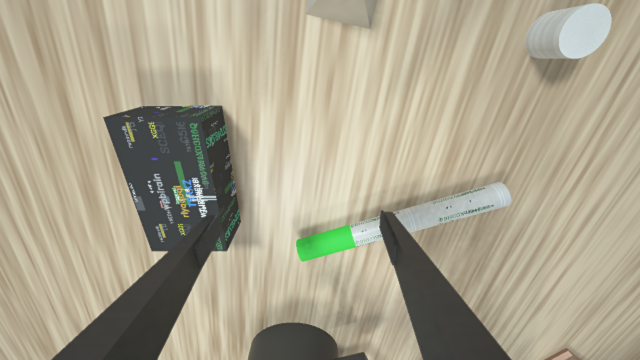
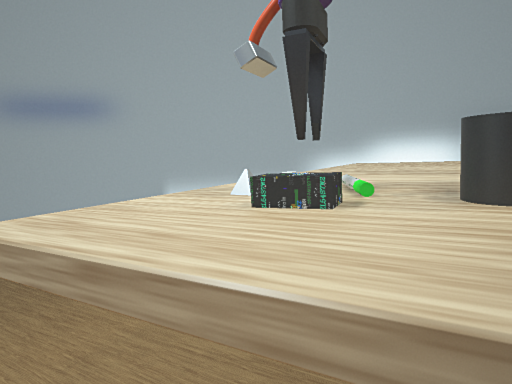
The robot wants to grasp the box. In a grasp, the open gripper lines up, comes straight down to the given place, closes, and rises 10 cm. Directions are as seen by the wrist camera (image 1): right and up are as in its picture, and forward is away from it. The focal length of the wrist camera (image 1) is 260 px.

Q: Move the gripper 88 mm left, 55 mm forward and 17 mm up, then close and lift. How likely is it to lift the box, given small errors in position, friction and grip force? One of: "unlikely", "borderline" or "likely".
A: unlikely
